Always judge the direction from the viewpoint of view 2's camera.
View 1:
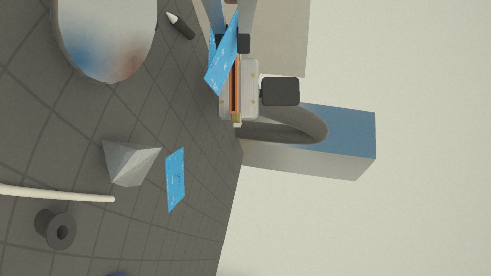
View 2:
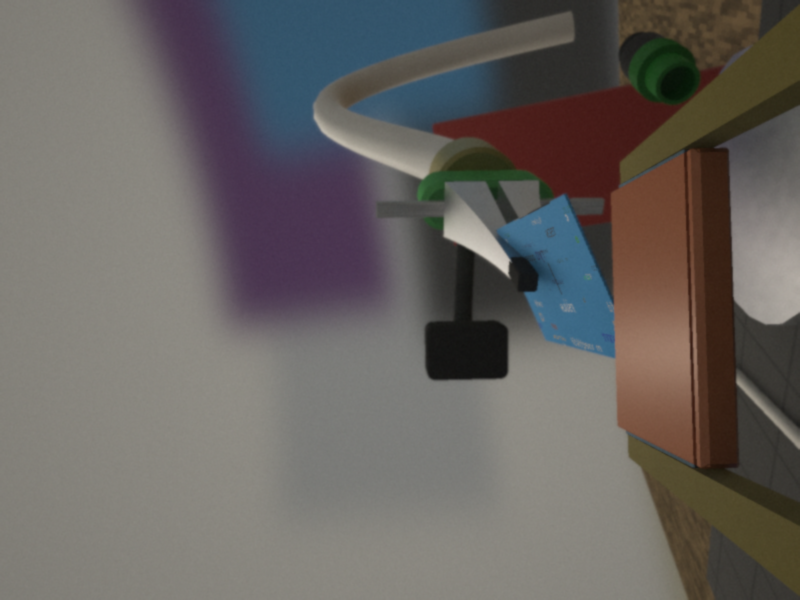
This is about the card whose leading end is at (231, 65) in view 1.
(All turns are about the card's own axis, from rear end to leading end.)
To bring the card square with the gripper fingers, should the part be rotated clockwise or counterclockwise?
Clockwise
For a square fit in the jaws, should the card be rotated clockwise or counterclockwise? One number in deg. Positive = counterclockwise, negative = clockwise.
-23.6
